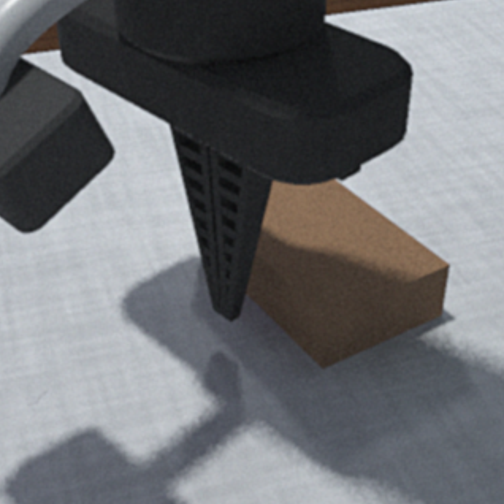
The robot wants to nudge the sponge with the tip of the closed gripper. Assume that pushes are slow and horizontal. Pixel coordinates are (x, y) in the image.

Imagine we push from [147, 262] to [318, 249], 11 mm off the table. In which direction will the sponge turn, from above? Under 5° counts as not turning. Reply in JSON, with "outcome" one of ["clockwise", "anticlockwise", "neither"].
{"outcome": "clockwise"}
